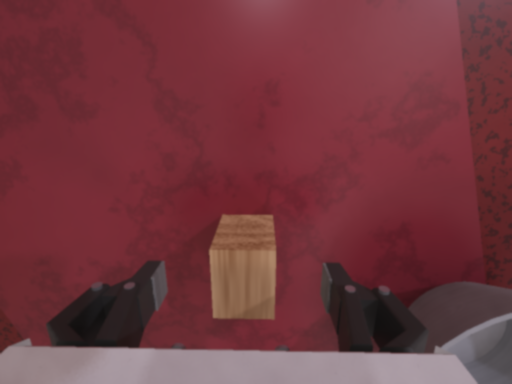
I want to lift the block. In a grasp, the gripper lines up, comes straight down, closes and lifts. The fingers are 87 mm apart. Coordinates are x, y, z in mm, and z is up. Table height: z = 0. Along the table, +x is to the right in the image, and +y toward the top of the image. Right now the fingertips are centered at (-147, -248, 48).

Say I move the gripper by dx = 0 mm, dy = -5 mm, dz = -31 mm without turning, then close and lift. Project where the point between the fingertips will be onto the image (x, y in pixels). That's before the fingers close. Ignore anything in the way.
(246, 256)

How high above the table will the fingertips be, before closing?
18 mm

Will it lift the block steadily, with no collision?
Yes

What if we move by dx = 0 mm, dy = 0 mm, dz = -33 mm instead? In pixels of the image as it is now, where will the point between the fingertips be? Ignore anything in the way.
(246, 248)
